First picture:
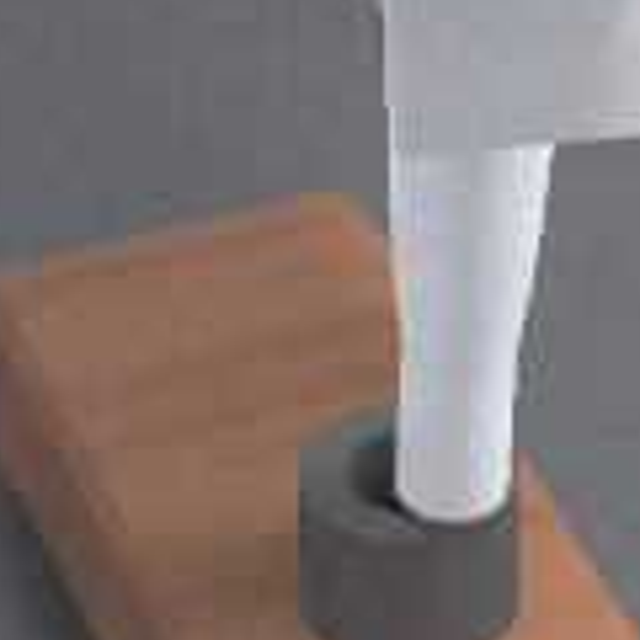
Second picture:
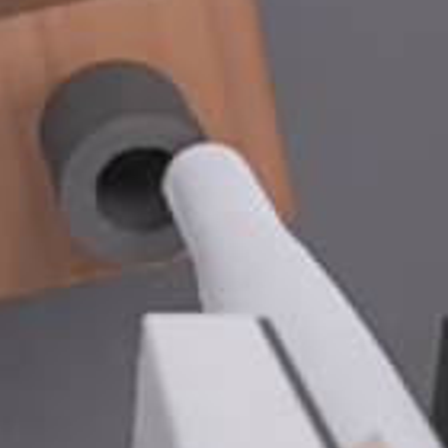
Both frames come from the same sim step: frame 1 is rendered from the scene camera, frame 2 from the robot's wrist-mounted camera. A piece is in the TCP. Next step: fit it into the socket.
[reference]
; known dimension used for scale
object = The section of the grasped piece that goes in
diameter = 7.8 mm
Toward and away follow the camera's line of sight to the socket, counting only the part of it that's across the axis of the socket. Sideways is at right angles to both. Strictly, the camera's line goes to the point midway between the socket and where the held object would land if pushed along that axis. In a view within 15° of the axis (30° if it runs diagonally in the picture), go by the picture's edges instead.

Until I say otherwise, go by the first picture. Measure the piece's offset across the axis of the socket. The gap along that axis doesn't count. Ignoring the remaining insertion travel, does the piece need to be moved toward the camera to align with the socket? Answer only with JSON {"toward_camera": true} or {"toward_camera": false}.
{"toward_camera": false}

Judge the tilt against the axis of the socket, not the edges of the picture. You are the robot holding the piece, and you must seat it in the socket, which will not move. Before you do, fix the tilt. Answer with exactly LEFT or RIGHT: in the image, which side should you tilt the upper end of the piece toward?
LEFT

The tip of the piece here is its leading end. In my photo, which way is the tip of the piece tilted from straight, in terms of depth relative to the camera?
Toward the camera

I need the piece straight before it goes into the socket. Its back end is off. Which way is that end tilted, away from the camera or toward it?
Away from the camera.

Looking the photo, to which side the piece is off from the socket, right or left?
Right

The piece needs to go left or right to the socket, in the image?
Left
